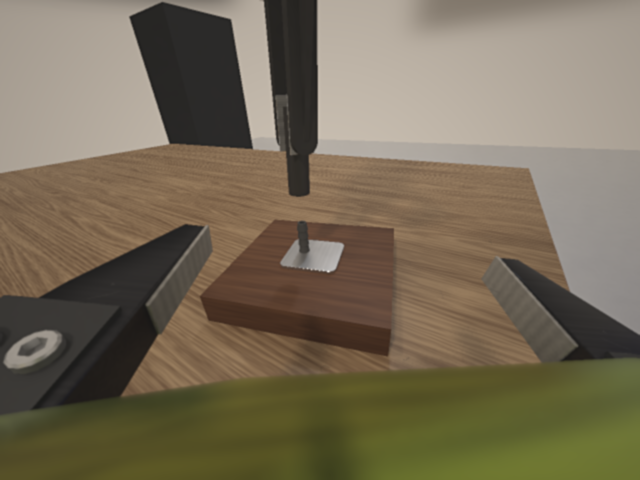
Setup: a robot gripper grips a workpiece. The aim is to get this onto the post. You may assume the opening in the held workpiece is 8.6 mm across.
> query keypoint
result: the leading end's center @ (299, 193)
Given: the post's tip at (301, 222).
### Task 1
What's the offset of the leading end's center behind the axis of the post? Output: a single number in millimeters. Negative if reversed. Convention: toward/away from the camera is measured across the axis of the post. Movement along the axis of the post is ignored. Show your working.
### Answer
Leading end at (299, 193), post at (301, 222)
Gap along the axis ≈ 23.7 mm
Pushed straight on, it lands at (302, 225)
Its miss has a component of 3.2 px toward the viewer
Scale that way ≈ 0.61 px/mm
Offset = 3.2 / 0.61 = 5.2 mm
Answer: -5.2
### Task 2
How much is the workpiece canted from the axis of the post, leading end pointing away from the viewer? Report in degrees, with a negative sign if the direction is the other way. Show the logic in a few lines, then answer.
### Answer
If it were straight, the workpiece would be seen about 71° from end-on
It's seen about 72° from end-on
Its back end leans 72 - 71 = 1° away from the viewer, so its leading end points toward the viewer
Answer: -1
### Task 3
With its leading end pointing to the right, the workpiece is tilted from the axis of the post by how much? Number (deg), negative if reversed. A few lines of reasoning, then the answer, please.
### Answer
Leading end at (299, 193)
20 mm back along its center line: (297, 162)
If it were straight, that would be at (296, 162)
The difference has a component of 1.4 px to the right
At about 1.61 px/mm, that's 1.4 / 1.61 = 0.9 mm
Its back end leans asin(0.9 / 20) = 3° that way, so its leading end points to the left
Answer: -3
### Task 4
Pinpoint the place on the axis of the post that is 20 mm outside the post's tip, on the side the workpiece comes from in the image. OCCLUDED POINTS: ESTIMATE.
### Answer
(299, 196)
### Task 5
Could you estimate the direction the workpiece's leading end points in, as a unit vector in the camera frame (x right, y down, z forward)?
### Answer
[0.01, 0.89, 0.45]
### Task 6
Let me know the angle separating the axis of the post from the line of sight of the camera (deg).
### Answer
65
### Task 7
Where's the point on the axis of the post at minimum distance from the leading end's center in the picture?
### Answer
(298, 191)
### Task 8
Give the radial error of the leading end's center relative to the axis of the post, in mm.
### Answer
5.2
